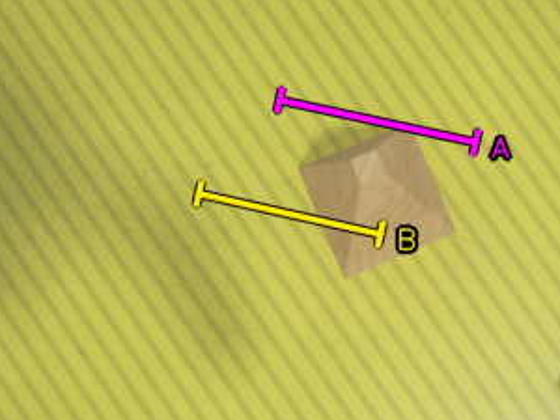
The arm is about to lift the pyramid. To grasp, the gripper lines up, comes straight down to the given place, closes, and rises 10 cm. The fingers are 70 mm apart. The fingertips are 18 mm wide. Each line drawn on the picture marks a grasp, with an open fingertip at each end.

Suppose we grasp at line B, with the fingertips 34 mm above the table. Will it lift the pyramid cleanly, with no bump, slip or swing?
No.
